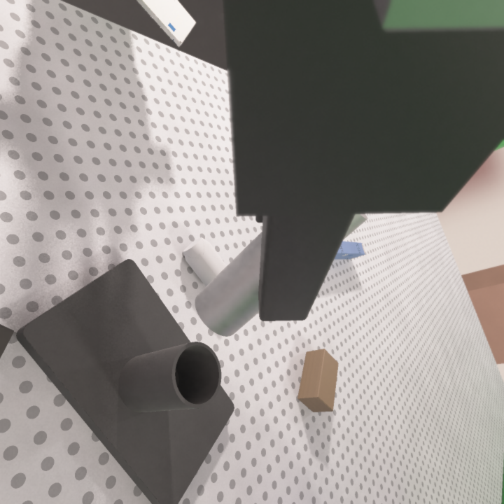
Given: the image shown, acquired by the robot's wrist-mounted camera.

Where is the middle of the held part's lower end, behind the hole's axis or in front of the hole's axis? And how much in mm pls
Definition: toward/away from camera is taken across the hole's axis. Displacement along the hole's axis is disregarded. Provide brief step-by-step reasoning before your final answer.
Tip at (216, 313), hole at (198, 373)
Gap along the axis ≈ 11.5 mm
Pushed straight in, it lands at (200, 318)
Its miss has a component of 12.6 px away from the viewer
Scale that way ≈ 1.66 px/mm
Offset = 12.6 / 1.66 = 7.6 mm
Final answer: Behind, 7.6 mm
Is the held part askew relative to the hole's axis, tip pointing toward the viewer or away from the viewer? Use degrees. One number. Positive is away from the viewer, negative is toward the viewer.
-7
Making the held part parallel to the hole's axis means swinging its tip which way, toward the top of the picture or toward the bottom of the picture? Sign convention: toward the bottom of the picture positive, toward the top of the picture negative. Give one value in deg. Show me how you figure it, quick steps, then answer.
Tip at (216, 313)
20 mm back along its center line: (245, 287)
If it were straight, that would be at (248, 303)
The difference has a component of 17.4 px toward the top of the picture
At about 2.32 px/mm, that's 17.4 / 2.32 = 7.5 mm
Its back end leans asin(7.5 / 20) = 22° that way, so its tip points toward the bottom of the picture
Final answer: -22
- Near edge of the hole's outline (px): (175, 381)
